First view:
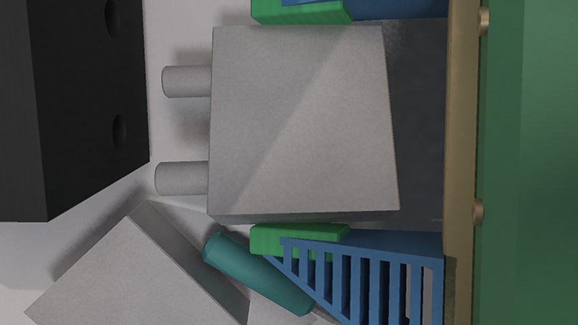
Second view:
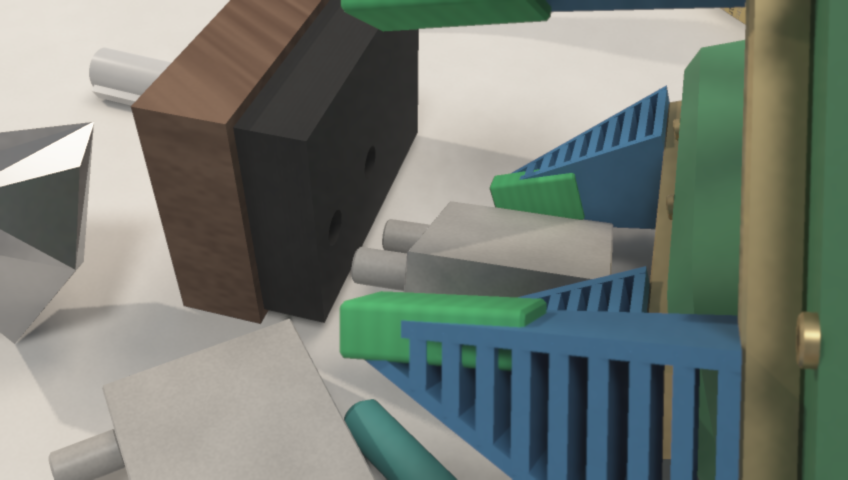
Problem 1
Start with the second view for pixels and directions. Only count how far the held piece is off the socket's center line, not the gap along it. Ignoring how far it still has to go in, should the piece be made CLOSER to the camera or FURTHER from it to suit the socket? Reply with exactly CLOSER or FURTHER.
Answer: FURTHER

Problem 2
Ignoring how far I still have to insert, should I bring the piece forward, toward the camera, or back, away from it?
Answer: I should bring it back.

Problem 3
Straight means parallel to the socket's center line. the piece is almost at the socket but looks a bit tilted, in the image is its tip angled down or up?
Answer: its tip is angled down.

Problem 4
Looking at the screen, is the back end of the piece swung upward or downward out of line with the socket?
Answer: upward

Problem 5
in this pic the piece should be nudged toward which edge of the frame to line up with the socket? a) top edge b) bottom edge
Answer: a

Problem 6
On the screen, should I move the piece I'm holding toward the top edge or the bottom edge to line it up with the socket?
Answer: top
